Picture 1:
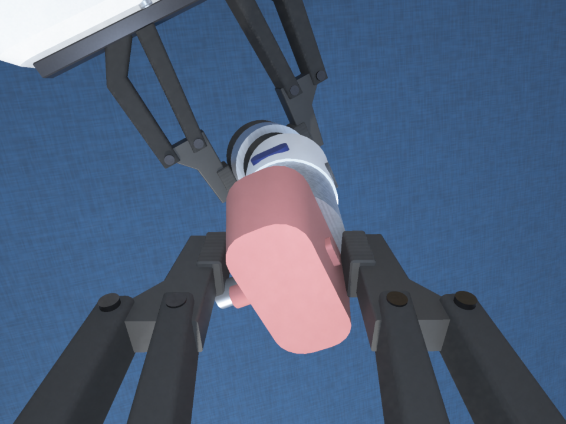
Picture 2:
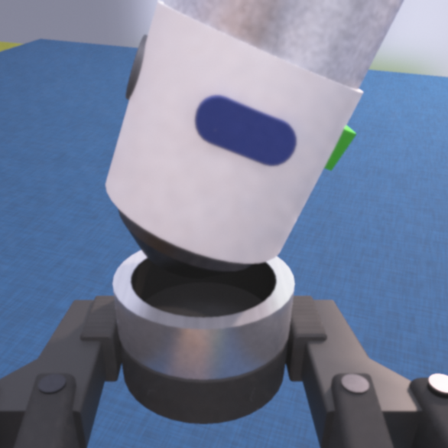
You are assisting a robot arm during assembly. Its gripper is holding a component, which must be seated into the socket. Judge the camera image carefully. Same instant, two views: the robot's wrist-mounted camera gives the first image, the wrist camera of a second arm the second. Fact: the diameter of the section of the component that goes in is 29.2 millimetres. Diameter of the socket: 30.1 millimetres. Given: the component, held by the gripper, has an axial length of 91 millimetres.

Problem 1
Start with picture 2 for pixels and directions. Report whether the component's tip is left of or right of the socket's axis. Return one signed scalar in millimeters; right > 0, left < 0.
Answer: -5.0

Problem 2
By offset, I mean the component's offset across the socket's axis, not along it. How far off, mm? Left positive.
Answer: 5.0 mm

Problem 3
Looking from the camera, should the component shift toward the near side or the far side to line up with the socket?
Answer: Near side

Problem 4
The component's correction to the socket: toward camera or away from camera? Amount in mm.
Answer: Toward camera, 2.3 mm.

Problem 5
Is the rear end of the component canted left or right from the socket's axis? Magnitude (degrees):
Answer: 21 degrees right
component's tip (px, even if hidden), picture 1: [287, 164]
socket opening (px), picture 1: [274, 164]
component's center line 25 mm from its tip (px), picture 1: [288, 186]
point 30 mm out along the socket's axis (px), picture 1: [297, 179]
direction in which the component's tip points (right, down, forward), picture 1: [0.01, -0.49, 0.87]
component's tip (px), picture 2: [178, 254]
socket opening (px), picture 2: [203, 275]
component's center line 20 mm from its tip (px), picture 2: [214, 165]
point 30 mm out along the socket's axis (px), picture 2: [203, 126]
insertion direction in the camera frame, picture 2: [0.00, 0.86, 0.51]
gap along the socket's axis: 3.7 mm
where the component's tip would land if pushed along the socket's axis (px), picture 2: [179, 270]
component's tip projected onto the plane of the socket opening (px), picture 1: [285, 163]

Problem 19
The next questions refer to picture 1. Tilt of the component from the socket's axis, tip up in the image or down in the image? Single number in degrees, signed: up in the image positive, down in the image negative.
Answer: 9

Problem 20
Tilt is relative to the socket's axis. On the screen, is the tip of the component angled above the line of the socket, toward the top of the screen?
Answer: Yes
